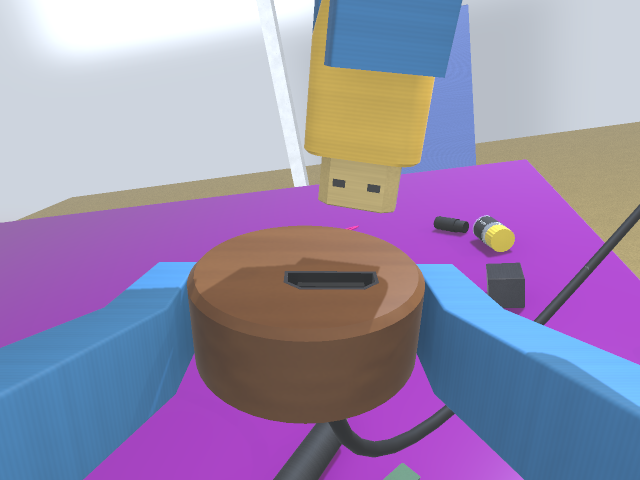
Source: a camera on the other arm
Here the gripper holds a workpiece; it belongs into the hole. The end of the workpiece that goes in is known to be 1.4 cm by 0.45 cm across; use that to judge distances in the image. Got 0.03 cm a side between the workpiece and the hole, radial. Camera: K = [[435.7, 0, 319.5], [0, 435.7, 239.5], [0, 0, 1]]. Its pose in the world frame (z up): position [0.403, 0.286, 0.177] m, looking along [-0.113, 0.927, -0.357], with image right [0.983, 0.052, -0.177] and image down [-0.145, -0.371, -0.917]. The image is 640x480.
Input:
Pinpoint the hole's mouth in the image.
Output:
x=331, y=280
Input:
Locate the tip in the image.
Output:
x=355, y=205
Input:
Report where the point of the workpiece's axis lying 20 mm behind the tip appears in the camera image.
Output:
x=369, y=90
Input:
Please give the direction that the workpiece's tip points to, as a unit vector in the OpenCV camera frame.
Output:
[-0.09, 0.92, 0.37]
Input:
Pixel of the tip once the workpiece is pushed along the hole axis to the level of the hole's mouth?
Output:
x=353, y=253
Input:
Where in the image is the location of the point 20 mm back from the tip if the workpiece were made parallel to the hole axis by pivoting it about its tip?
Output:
x=362, y=89
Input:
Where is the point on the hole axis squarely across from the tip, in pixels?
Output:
x=333, y=227
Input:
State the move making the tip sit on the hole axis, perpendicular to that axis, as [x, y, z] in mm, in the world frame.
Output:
[-3.8, -11.0, 0.5]
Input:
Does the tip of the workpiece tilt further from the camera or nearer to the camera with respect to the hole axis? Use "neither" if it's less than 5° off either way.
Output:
neither
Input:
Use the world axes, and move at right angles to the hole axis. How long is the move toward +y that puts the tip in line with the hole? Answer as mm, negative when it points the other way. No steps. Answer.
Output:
-11.0
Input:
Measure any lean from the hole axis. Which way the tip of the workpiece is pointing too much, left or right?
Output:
It points too much to the left.
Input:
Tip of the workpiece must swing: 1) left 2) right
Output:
2
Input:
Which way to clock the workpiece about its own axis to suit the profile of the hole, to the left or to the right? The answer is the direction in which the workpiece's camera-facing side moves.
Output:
Right
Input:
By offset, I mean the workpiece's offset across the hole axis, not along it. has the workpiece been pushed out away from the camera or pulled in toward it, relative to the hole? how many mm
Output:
pushed out away from the camera, 11.1 mm
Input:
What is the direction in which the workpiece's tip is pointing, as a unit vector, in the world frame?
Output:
[-0.26, 0.00, -0.97]
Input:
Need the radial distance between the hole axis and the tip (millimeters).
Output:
11.7 mm
